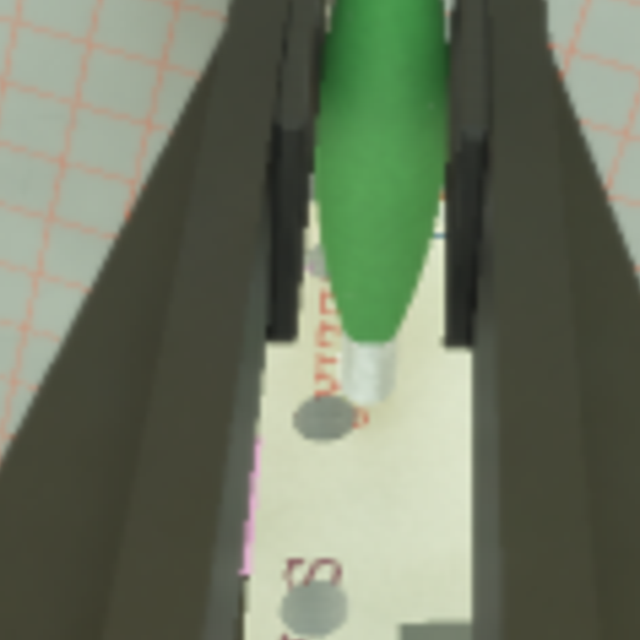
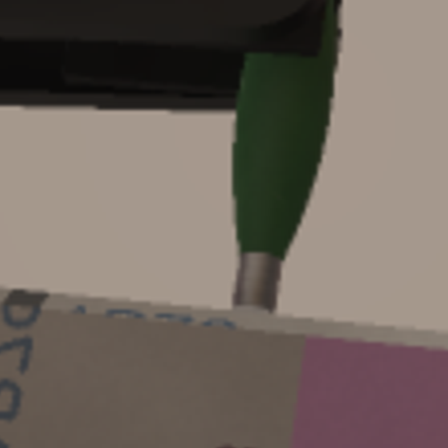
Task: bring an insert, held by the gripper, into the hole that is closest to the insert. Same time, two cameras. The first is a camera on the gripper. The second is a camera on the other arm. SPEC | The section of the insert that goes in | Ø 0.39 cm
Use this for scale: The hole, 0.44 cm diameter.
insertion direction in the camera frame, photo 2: [-0.13, 0.87, -0.48]
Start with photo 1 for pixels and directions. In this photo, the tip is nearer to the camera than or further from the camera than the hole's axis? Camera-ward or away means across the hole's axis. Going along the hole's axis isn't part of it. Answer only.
nearer
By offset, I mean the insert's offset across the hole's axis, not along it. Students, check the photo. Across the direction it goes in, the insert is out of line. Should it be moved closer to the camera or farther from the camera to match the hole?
Farther
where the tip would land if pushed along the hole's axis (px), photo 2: (244, 367)
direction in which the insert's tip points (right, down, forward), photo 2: [-0.14, 0.90, -0.41]
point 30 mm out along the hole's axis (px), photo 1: (310, 50)
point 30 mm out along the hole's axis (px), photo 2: (317, 86)
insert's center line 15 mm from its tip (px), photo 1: (378, 199)
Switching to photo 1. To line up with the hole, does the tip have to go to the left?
yes
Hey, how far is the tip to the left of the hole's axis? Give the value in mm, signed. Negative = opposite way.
-3
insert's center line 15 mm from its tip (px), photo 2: (276, 156)
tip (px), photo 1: (367, 383)
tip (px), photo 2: (252, 312)
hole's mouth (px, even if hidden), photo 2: (273, 383)
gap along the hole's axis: 5 mm
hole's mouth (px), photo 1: (324, 418)
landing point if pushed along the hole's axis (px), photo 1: (369, 442)
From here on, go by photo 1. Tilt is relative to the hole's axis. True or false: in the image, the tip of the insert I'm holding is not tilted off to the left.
False
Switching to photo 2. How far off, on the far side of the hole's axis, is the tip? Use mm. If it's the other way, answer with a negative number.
-3
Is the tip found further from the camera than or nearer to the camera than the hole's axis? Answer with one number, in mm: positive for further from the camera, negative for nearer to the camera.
-3
